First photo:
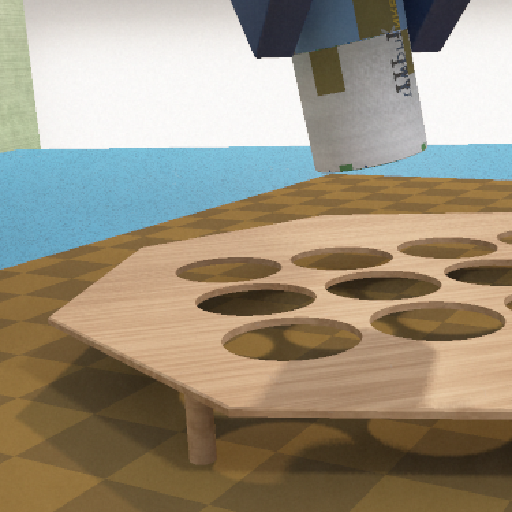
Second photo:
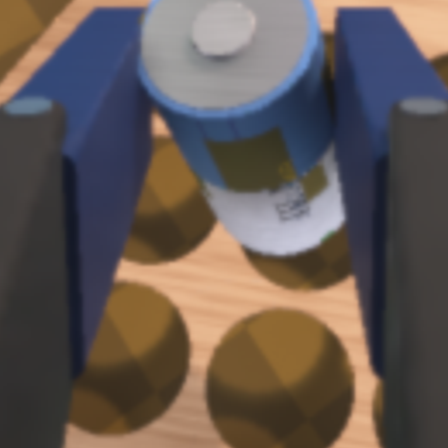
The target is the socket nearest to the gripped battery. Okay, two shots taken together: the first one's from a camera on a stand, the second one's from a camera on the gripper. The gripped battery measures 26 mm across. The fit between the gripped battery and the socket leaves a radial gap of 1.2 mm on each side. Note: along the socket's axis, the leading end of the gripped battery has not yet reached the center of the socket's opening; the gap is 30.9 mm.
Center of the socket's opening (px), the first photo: [382, 284]
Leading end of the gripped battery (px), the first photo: [371, 158]
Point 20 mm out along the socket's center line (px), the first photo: [382, 202]
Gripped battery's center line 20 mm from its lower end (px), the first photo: [353, 69]
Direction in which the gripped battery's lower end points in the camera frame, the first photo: [0.21, 0.92, 0.32]
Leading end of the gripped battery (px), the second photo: [283, 183]
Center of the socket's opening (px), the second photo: [305, 221]
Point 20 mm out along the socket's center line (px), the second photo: [308, 186]
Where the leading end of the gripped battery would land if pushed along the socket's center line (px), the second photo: [282, 238]
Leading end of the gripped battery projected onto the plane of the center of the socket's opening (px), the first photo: [372, 290]
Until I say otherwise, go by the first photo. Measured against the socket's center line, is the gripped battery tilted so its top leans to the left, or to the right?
Left
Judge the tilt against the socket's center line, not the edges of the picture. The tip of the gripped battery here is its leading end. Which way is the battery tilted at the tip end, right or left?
Right
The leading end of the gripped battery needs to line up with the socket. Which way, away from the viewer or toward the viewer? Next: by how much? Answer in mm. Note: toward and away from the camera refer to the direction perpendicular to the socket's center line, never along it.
5.4 mm away
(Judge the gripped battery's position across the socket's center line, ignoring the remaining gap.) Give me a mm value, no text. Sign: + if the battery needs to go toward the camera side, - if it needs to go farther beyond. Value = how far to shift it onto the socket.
-5.4
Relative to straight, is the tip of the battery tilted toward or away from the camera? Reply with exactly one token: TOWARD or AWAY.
AWAY
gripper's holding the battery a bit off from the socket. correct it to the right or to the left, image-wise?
to the right
